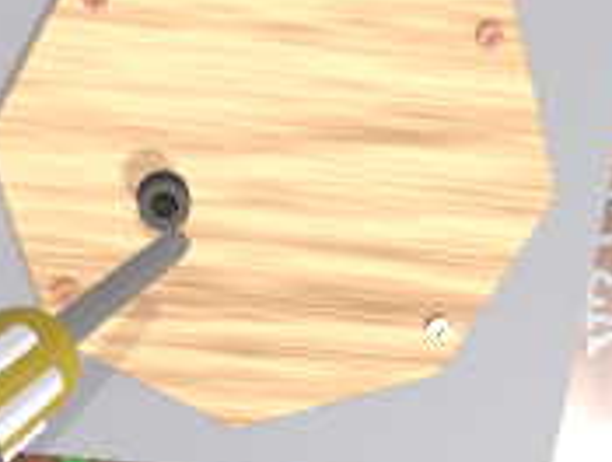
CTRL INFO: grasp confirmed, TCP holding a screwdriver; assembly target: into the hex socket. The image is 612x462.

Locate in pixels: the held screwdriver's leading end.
(177, 242)
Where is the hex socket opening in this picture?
(164, 206)
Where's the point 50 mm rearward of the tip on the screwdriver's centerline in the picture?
(41, 349)
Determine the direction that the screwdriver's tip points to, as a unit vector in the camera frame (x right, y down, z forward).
[0.38, -0.26, 0.89]
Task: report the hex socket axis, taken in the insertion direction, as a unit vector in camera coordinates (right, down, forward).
[0.01, -0.31, 0.95]
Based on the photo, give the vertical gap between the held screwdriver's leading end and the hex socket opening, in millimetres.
41.6 mm
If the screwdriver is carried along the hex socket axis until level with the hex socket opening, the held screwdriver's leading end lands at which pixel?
(166, 167)
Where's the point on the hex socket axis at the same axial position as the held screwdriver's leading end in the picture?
(174, 286)
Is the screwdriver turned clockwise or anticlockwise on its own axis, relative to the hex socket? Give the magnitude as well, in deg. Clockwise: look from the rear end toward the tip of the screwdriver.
Hard to tell from this view: somewhere between 18.0° clockwise and 14.0° anticlockwise. A closer look or another angle would help.
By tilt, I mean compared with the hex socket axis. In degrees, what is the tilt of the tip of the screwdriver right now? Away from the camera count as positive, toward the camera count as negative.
+5.2°
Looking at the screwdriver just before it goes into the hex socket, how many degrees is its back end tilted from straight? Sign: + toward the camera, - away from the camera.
+5.2°
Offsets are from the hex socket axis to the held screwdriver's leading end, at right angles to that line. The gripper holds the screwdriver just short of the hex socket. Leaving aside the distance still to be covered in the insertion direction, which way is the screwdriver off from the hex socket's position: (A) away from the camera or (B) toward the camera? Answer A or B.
B
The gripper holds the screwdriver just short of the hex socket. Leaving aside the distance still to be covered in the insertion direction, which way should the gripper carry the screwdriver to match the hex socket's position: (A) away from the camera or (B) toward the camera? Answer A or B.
A
